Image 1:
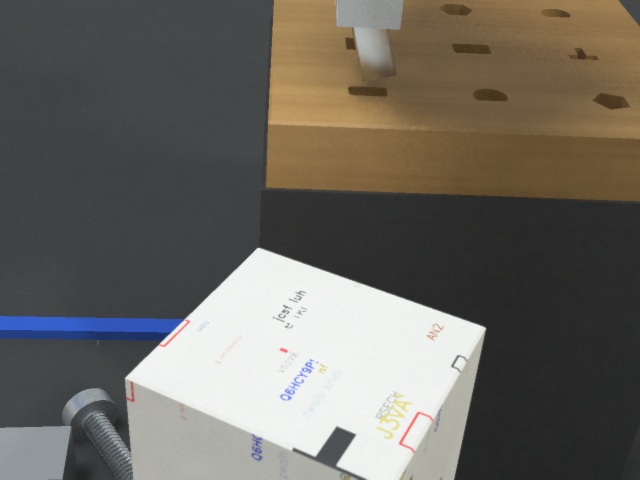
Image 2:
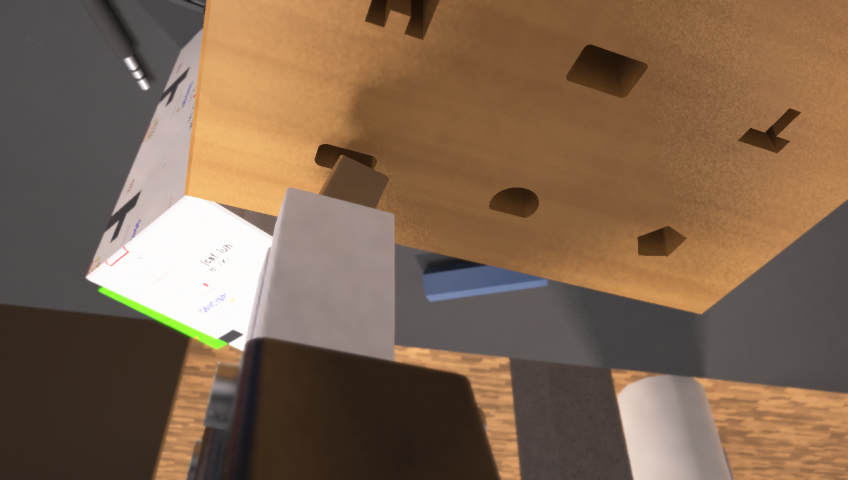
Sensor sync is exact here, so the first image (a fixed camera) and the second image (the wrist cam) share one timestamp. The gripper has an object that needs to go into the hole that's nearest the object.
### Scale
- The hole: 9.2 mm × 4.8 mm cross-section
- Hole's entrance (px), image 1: [368, 91]
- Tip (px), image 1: [378, 75]
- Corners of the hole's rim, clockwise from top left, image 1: [347, 86], [386, 87], [388, 96], [348, 95]
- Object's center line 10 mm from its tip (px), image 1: [371, 35]
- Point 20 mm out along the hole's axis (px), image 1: [376, 8]
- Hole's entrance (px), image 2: [345, 160]
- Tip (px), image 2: [361, 173]
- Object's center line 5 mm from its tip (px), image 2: [350, 195]
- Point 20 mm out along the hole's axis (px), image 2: [334, 263]
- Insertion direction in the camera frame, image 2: [0.00, -0.77, 0.64]
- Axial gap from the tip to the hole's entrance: 3.4 mm
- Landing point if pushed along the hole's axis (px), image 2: [363, 157]
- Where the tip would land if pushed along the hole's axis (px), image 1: [377, 88]

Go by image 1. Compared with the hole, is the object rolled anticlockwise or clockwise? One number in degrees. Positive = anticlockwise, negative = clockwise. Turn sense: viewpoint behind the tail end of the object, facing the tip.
-1

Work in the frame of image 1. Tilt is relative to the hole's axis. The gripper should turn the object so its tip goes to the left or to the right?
So the tip goes to the left.

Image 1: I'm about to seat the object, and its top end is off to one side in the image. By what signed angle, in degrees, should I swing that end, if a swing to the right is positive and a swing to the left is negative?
15°

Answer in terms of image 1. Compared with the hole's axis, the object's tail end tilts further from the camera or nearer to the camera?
Nearer

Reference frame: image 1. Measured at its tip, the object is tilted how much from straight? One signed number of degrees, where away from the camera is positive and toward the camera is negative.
+3°

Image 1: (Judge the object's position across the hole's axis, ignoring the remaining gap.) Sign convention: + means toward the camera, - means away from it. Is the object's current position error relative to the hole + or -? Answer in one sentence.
The error is -.

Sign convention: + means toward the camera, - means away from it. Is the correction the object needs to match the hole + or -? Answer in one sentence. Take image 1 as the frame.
The correction is +.

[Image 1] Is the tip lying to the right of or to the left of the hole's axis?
Right

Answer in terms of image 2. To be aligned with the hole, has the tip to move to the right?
No

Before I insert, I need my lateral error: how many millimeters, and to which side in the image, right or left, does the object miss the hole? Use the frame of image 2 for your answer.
2.6 mm, right
